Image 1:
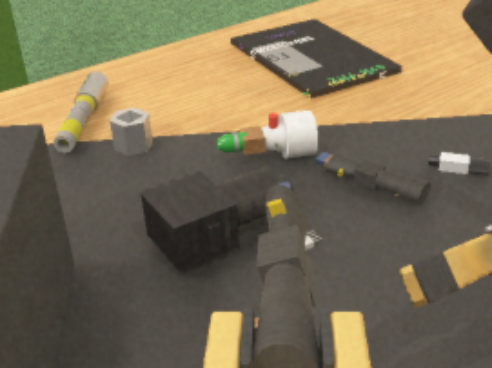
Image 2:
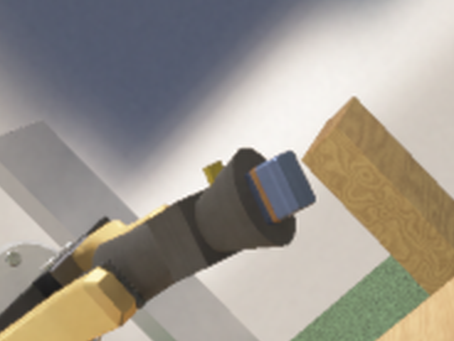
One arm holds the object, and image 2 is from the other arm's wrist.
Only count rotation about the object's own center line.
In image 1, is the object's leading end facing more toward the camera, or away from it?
Away

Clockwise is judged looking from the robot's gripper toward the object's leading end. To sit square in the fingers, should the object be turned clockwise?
Yes

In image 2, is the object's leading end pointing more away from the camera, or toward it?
Toward
